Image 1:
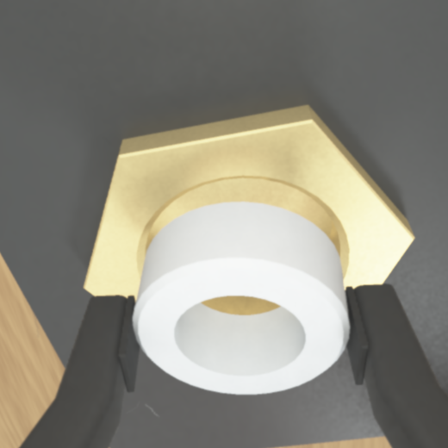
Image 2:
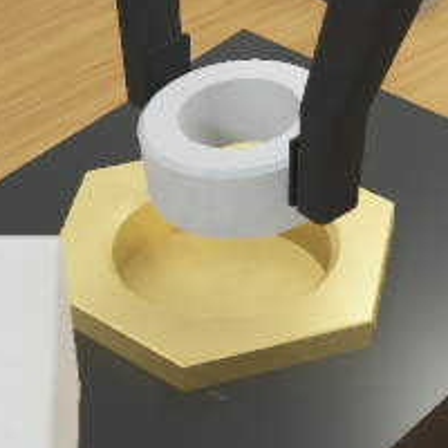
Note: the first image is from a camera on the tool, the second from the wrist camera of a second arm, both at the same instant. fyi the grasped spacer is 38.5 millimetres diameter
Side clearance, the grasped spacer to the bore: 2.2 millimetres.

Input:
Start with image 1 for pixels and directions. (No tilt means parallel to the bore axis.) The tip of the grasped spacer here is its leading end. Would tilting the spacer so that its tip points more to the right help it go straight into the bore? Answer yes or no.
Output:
no
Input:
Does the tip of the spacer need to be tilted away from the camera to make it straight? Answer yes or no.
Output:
yes
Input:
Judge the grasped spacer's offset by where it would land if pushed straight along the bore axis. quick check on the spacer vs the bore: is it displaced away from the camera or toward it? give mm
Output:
toward the camera, 7 mm
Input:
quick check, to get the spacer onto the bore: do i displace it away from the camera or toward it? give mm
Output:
away from the camera, 7 mm
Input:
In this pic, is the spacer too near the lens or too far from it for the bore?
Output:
Too near
